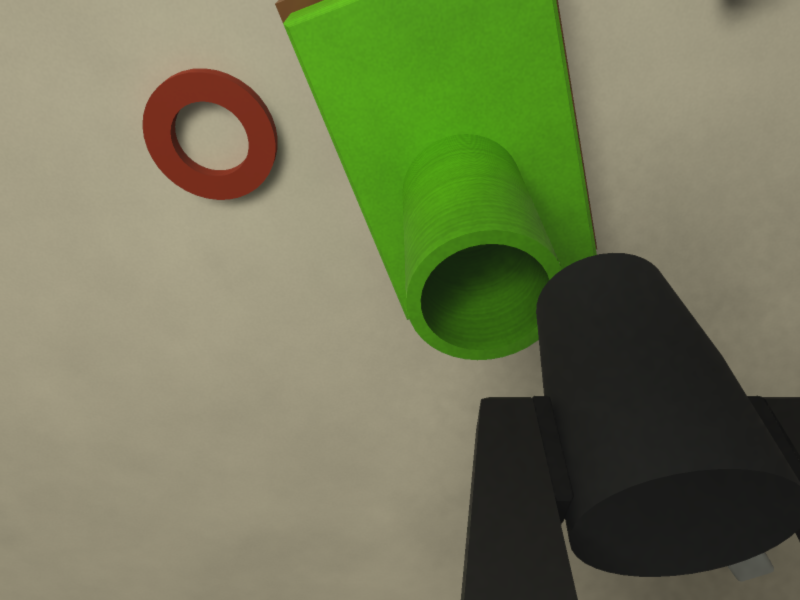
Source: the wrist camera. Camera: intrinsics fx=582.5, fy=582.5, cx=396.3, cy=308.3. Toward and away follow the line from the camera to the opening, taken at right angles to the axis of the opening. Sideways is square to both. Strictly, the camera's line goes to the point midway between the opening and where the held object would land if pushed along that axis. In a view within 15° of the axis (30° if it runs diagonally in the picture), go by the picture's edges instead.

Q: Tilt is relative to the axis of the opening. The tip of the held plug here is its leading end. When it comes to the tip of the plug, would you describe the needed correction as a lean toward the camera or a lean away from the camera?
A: Away
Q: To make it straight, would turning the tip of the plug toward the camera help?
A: No
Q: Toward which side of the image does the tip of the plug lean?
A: Right
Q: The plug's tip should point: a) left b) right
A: a
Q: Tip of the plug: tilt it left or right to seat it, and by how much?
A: Left by 3.0°
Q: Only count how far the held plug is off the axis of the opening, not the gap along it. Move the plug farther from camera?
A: Yes
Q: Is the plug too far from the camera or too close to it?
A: Too close to the camera, by 2 mm.
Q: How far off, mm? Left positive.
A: -18 mm
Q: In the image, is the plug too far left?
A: No
